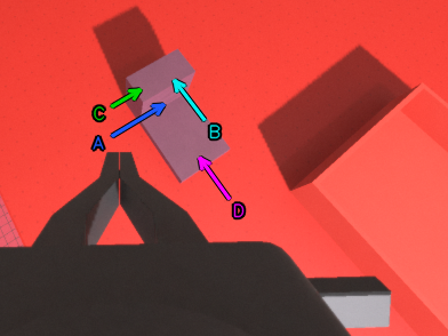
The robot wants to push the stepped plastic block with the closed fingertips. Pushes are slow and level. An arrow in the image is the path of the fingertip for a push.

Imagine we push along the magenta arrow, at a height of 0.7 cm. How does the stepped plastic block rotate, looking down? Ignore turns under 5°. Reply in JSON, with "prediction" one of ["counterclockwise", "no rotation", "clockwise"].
{"prediction": "no rotation"}
